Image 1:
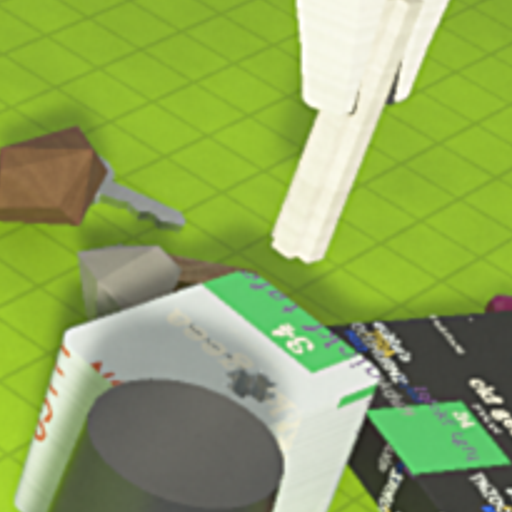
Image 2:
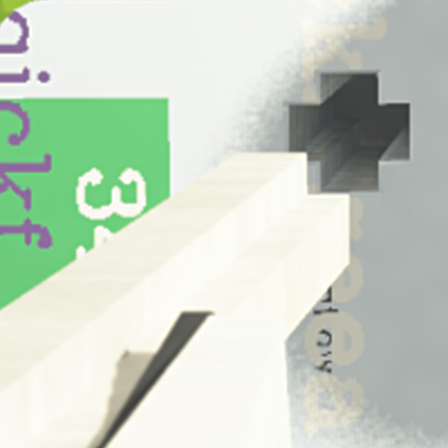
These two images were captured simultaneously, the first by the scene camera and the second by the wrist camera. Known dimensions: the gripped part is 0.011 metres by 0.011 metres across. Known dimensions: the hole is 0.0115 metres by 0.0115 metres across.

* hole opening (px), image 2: (348, 133)
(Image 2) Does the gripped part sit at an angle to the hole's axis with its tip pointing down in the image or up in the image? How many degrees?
0 deg
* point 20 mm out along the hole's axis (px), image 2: (310, 173)
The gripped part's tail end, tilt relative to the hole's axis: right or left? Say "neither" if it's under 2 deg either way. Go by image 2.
left
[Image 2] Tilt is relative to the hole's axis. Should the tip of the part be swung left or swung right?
It should be swung left.
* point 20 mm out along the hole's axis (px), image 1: (275, 315)
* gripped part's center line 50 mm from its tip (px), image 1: (372, 54)
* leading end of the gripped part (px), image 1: (297, 246)
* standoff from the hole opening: 39.2 mm
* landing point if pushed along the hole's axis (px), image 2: (356, 135)
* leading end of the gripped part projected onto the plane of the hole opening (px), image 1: (247, 384)
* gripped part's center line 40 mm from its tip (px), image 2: (61, 419)
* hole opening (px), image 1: (250, 384)
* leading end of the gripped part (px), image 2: (272, 228)
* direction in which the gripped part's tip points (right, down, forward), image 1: [-0.21, 0.80, 0.57]
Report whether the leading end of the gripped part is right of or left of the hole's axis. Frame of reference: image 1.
left
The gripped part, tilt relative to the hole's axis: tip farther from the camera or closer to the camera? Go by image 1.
closer
